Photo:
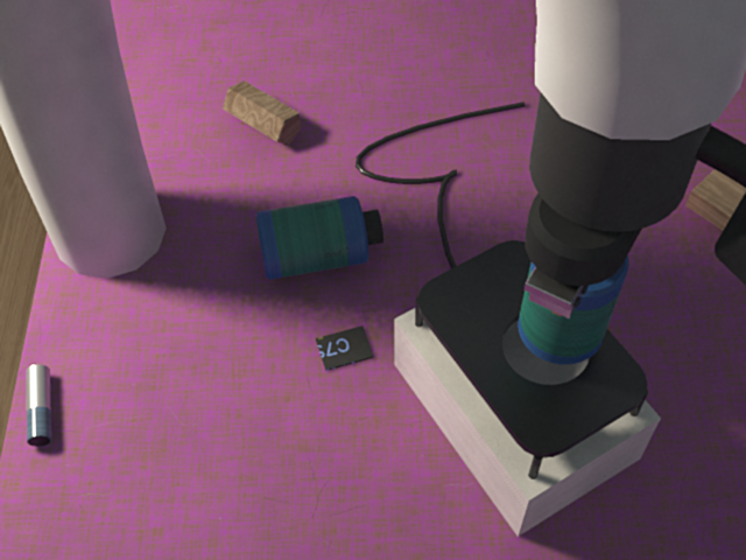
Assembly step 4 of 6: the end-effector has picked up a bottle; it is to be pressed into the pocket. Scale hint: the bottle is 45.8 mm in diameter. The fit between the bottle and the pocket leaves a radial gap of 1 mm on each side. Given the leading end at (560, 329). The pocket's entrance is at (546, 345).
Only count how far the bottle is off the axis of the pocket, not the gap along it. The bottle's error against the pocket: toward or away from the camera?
Away
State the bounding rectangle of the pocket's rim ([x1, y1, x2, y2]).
[502, 308, 590, 384]
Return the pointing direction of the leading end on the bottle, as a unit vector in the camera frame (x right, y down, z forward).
[0.00, 0.57, 0.83]
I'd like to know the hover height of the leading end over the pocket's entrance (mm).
8.1 mm
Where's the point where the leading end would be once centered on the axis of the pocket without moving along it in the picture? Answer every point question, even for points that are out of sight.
(548, 338)
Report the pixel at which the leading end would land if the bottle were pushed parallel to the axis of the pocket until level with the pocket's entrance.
(558, 337)
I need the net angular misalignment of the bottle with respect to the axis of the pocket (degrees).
0.7°
